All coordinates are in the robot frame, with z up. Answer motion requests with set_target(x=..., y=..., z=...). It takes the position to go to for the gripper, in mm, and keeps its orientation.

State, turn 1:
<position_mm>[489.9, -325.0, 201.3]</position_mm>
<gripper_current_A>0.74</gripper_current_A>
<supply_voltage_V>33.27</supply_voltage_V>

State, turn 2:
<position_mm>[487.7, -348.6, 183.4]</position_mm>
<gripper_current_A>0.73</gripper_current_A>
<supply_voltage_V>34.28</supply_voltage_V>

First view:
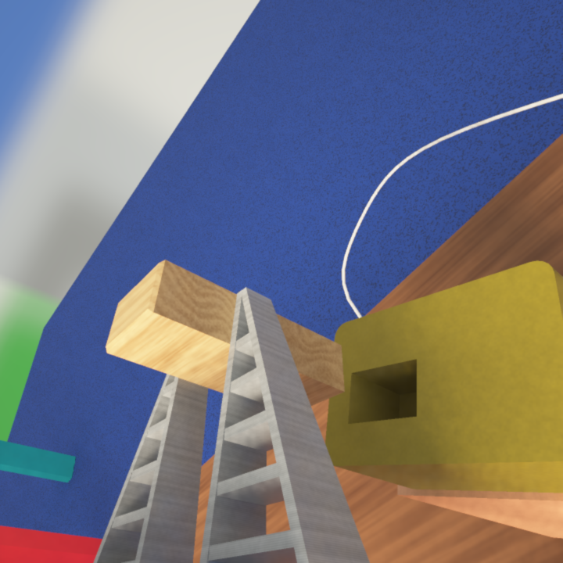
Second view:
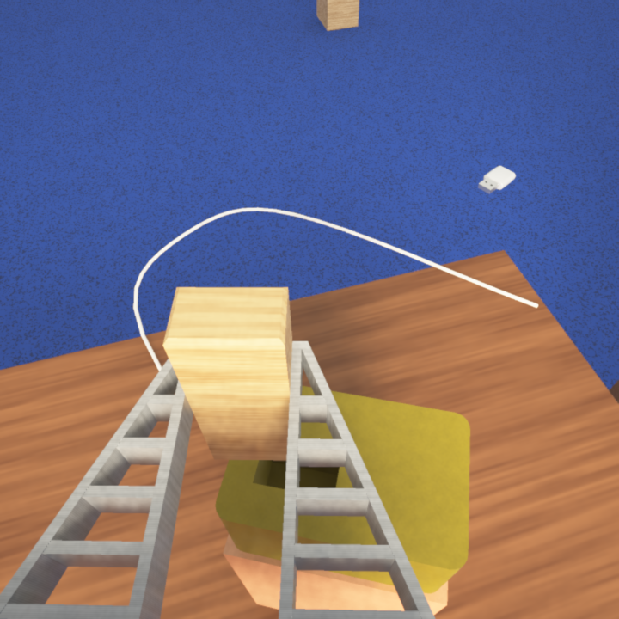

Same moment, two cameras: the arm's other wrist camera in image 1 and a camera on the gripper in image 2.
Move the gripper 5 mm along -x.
set_target(x=482.7, y=-348.6, z=183.4)
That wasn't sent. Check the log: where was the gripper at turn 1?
[489.9, -325.0, 201.3]
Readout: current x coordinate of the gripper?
487.7
